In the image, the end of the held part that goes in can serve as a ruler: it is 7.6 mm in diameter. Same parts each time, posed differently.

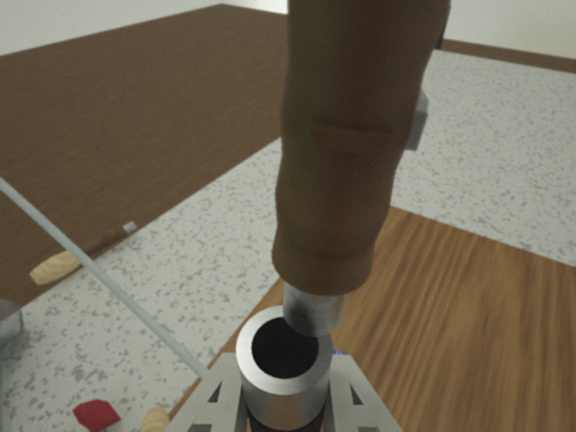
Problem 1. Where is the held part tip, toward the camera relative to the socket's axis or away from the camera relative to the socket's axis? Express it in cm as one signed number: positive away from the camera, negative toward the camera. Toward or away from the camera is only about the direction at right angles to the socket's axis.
+0.33
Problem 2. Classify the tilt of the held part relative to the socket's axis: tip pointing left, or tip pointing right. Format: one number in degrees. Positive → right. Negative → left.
-4
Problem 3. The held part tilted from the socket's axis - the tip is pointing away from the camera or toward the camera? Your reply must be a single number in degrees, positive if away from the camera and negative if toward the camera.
-3
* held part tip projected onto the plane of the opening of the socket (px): (310, 323)

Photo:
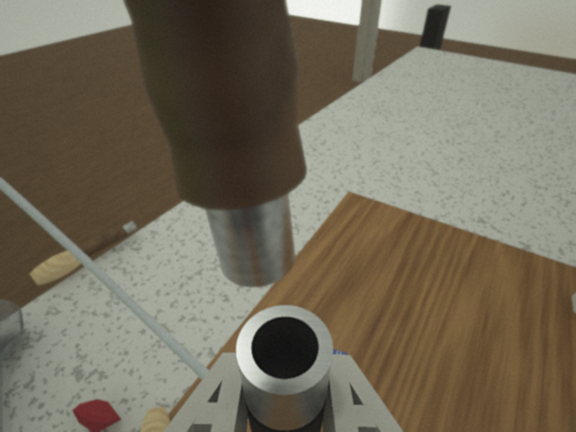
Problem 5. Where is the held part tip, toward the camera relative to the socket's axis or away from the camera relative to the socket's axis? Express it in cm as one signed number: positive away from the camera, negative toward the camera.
+0.09
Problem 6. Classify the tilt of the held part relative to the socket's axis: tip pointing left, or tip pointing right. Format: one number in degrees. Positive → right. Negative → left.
+5
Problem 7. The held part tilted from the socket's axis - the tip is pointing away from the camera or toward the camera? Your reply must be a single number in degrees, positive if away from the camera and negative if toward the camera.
-7
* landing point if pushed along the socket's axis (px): (265, 340)

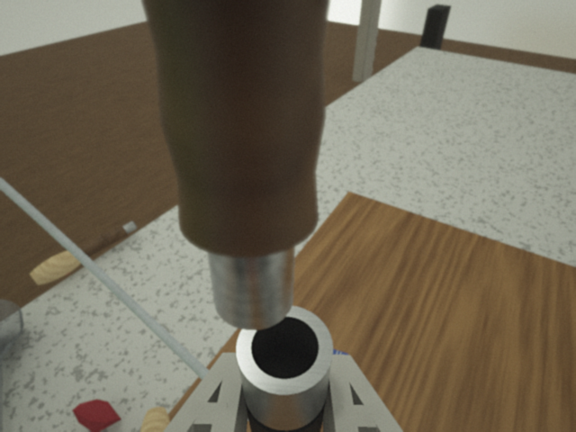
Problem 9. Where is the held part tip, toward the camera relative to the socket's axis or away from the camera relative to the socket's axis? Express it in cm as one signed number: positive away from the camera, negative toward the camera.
-0.26
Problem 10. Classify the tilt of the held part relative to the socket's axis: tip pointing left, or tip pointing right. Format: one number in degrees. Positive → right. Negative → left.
-1
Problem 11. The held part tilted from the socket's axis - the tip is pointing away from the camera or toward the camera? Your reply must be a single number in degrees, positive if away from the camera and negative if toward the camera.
-7
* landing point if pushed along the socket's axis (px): (261, 367)

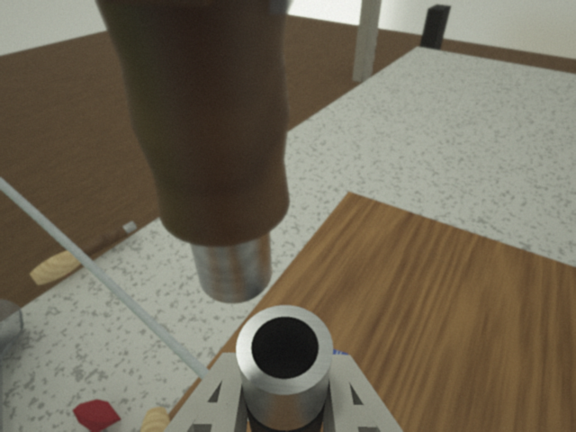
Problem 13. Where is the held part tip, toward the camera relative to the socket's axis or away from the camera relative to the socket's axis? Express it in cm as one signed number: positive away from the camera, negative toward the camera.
+0.13
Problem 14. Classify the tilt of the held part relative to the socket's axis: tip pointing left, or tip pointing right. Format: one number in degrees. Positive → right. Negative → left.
0
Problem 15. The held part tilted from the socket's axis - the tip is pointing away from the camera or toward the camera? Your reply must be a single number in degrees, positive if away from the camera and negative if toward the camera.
0
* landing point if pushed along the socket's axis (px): (245, 340)

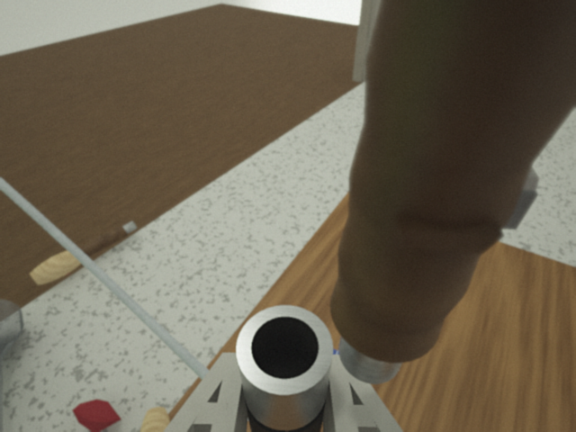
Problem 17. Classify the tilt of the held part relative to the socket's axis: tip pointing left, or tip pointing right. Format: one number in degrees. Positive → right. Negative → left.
-1
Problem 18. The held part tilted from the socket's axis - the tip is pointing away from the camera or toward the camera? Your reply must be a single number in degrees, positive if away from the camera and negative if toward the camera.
+3
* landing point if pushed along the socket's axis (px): (368, 356)
